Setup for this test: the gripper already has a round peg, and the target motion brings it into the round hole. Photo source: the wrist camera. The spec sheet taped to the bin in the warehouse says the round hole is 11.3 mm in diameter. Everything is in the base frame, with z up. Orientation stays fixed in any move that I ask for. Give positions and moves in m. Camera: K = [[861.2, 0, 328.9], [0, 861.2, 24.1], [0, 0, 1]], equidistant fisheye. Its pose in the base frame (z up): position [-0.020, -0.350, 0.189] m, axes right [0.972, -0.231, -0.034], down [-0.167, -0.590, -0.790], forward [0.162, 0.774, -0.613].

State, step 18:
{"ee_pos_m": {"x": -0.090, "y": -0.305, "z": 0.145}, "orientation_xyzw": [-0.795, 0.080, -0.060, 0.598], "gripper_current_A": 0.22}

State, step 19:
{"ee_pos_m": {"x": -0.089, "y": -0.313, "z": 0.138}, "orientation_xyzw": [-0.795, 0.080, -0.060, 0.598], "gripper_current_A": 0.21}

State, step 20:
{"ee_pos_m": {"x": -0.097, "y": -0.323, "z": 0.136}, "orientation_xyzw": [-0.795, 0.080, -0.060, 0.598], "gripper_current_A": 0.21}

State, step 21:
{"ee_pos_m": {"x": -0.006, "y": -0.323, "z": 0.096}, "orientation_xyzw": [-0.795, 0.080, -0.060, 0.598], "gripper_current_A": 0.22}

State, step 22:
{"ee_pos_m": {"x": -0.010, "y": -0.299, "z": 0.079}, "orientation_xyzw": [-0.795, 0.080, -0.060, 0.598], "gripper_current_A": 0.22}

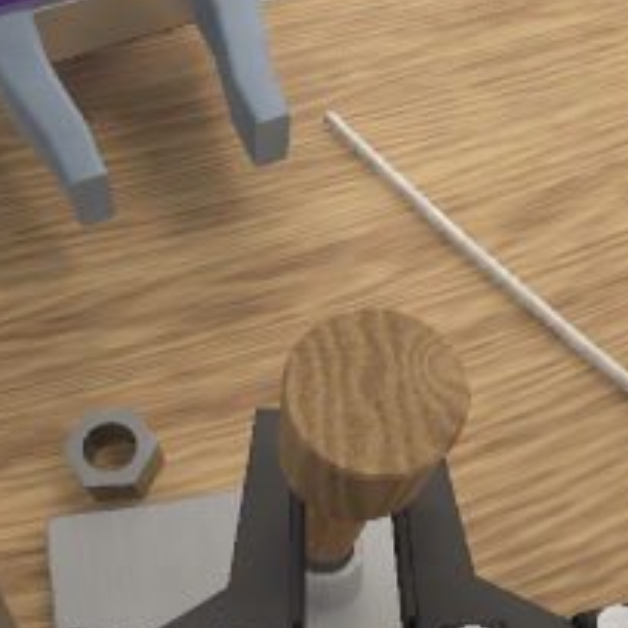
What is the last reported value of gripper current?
0.22 A
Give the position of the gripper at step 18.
{"x": -0.090, "y": -0.305, "z": 0.145}
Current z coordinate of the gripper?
0.079
